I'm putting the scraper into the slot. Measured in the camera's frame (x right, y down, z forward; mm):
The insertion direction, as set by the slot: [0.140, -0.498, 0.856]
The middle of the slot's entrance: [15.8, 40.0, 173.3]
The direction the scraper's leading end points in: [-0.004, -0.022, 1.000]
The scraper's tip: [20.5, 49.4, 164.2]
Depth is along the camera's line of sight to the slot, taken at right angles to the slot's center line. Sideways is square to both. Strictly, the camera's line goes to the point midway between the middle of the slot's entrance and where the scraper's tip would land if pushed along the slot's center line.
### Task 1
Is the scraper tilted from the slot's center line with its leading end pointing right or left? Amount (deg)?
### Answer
left, 7°

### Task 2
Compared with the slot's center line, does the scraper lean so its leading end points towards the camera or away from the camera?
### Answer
away

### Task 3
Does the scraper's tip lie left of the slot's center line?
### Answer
no

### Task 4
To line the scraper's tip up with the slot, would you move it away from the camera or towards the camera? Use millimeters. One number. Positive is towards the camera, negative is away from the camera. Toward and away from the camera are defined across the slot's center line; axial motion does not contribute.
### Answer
4
